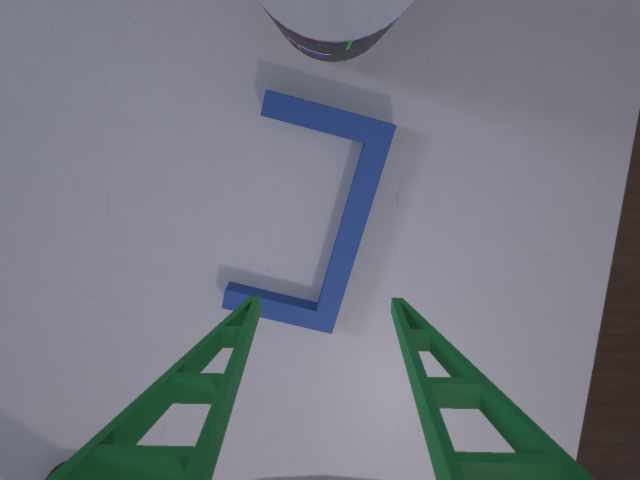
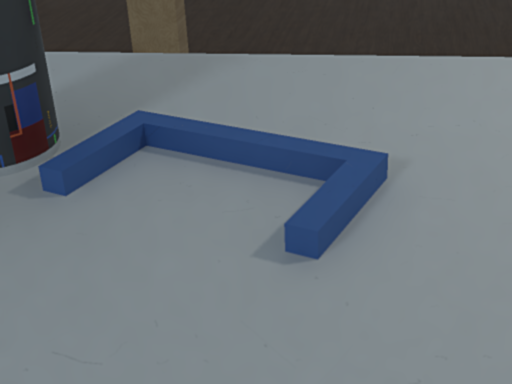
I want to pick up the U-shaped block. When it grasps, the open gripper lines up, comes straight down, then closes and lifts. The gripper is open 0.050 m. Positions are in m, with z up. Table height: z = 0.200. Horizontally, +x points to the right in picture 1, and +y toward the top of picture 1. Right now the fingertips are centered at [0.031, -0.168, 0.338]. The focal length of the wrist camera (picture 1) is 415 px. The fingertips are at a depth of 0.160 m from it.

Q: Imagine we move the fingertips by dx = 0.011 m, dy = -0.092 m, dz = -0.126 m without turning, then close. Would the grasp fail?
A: Yes
